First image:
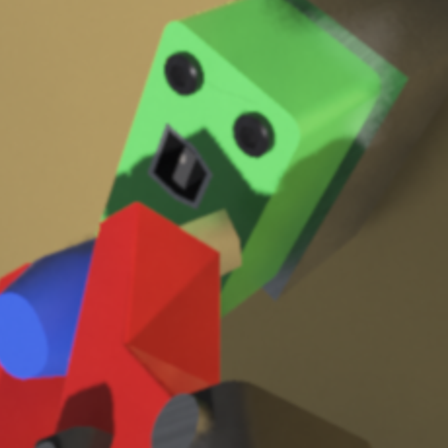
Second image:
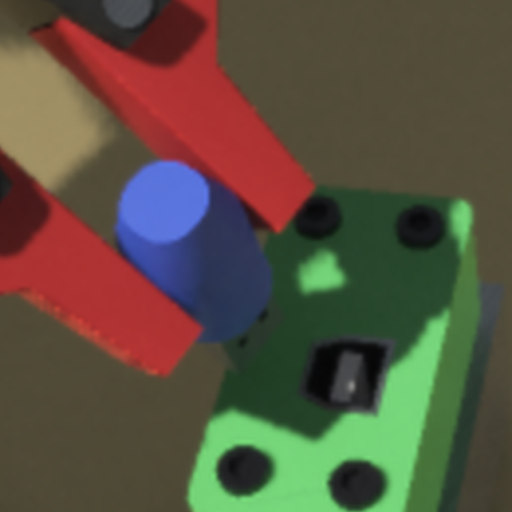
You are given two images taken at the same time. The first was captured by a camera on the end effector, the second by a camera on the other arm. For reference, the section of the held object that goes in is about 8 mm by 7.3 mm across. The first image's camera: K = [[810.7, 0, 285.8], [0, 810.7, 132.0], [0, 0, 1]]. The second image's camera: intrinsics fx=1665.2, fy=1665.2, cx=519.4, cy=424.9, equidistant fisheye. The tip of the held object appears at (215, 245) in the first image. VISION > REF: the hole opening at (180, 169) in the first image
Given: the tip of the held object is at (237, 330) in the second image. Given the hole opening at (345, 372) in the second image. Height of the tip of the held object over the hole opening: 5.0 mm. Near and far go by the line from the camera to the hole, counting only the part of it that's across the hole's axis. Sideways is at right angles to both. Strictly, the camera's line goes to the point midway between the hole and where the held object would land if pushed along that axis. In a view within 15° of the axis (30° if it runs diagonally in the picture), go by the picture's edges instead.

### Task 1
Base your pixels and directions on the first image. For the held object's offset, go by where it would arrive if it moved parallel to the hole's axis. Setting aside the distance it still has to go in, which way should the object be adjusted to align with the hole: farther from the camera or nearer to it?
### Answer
Farther
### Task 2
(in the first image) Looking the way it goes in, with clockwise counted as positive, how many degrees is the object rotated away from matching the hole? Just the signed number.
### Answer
+26.2
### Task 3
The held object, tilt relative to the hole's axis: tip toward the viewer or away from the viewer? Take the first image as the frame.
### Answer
Away
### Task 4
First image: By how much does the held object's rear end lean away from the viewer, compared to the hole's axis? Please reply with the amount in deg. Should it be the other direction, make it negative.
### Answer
-12.4
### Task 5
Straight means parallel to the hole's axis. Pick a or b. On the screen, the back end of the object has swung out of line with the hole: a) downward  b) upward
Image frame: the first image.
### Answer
b
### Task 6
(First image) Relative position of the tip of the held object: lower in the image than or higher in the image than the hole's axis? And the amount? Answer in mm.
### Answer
11 mm lower
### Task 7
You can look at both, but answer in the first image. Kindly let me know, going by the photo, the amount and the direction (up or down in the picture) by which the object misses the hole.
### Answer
Down, 11 mm
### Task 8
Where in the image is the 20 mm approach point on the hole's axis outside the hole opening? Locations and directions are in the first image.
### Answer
(65, 232)
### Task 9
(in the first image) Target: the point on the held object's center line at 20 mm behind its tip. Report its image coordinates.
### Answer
(108, 294)
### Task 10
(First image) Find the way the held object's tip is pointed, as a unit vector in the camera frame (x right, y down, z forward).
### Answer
[0.50, -0.14, 0.85]
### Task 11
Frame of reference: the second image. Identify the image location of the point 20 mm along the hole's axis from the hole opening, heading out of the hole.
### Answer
(321, 261)
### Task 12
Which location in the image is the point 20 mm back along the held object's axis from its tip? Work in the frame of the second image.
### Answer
(195, 256)
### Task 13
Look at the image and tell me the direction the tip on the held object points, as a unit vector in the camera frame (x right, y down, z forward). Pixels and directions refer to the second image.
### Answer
[0.05, 0.31, 0.95]
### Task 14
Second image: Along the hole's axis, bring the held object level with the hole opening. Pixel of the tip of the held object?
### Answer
(245, 356)
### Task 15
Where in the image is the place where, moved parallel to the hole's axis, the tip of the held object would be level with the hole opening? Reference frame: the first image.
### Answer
(239, 228)
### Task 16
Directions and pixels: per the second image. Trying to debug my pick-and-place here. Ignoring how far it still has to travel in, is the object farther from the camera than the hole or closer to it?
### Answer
Farther
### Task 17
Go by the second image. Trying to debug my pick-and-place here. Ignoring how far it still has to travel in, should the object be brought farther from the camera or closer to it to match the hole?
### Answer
Closer
